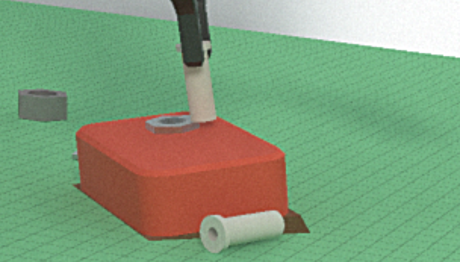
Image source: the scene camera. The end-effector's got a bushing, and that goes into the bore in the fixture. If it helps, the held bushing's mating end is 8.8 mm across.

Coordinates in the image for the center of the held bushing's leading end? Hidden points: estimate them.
(203, 119)
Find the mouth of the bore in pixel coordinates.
(172, 120)
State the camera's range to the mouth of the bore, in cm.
61.6 cm
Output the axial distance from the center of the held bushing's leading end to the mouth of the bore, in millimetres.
0.5
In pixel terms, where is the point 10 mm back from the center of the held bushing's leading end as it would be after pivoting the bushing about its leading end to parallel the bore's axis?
(201, 91)
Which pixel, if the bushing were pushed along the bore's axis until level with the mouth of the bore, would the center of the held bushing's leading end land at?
(203, 121)
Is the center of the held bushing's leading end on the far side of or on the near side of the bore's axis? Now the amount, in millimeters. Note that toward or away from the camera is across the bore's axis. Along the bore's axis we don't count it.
Can't tell exactly from this view: probably between 8.0 mm to the near side and 3.0 mm to the far side. A closer look or another angle would help.
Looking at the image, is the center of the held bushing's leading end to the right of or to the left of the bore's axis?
right
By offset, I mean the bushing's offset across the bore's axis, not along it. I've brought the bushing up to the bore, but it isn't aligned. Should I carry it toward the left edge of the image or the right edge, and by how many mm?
The left edge, 10.8 mm
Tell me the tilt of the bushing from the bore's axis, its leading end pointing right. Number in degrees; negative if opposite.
3.3
